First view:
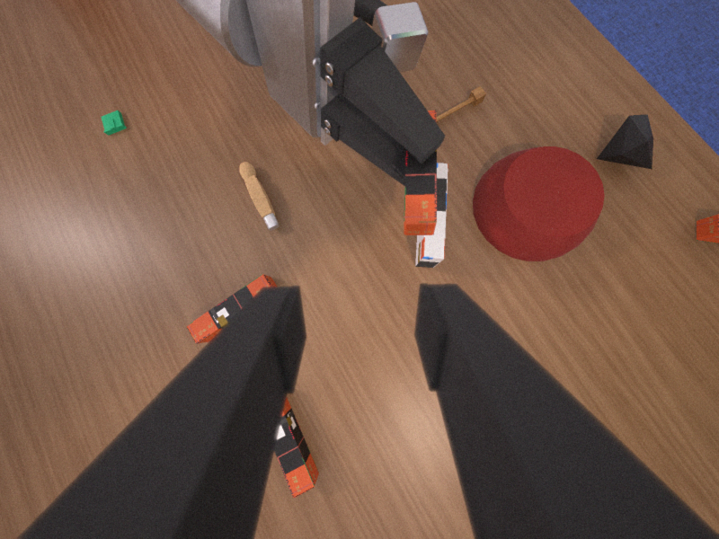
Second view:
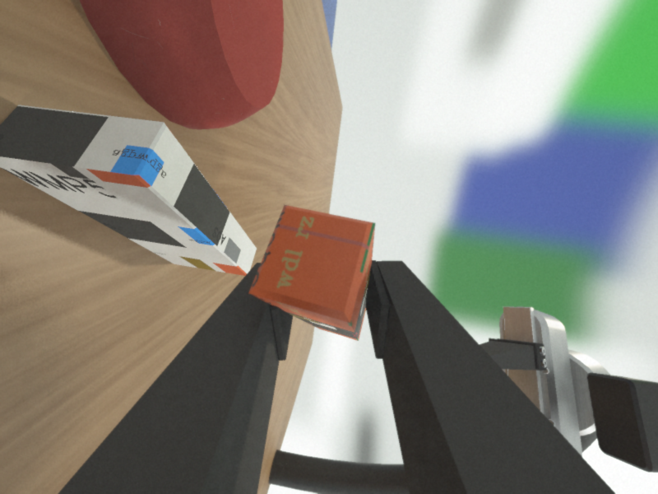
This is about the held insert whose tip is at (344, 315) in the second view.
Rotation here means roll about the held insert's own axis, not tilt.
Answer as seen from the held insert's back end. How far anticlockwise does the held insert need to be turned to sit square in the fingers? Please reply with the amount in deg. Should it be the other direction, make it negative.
17
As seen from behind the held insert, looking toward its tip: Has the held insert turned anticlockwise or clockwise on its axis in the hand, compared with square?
Clockwise
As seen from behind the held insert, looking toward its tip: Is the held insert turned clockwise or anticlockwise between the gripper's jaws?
Clockwise
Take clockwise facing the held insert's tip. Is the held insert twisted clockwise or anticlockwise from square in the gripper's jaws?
Anticlockwise
